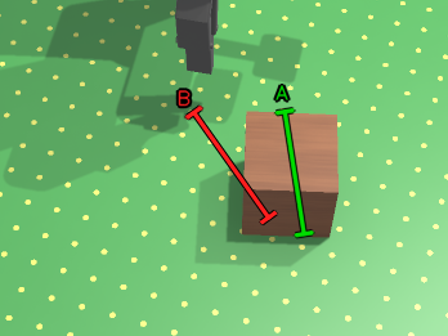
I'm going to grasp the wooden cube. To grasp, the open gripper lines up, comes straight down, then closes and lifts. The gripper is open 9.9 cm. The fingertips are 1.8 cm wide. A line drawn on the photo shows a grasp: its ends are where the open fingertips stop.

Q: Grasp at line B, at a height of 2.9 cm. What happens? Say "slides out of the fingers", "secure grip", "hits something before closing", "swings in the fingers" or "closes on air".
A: hits something before closing
